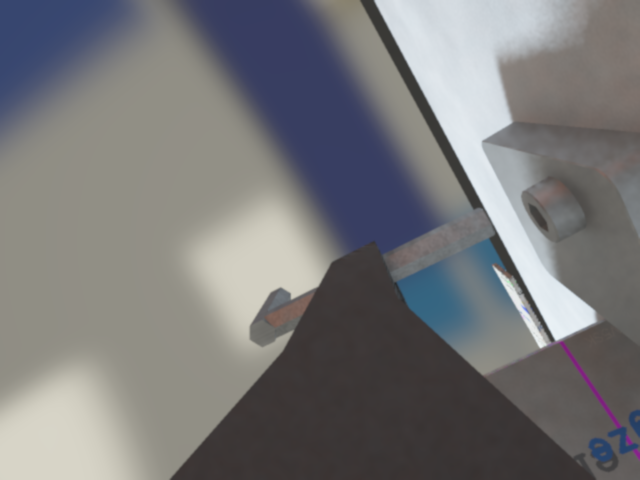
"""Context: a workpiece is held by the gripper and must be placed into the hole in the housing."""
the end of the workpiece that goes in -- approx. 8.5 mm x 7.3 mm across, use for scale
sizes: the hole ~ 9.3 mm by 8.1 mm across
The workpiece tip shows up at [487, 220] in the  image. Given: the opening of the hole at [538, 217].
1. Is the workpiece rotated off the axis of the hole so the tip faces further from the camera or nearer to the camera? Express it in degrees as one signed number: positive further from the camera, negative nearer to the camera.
2

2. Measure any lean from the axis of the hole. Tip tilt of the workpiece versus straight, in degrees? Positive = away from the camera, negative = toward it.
+2°

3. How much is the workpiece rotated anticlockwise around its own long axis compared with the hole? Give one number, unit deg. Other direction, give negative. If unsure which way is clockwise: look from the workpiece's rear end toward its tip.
6

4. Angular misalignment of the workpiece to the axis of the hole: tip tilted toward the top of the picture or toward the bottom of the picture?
down

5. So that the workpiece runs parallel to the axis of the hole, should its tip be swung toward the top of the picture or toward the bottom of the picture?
up

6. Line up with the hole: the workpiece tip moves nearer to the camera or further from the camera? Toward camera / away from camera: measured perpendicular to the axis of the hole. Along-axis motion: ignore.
further

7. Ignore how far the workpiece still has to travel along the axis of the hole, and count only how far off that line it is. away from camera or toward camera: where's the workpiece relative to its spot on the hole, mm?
toward camera, 3 mm
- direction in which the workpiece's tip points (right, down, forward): [0.87, -0.45, -0.19]
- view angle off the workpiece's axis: 80 degrees
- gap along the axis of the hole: 11 mm
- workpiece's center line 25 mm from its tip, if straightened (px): [403, 266]
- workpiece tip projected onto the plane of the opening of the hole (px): [528, 197]
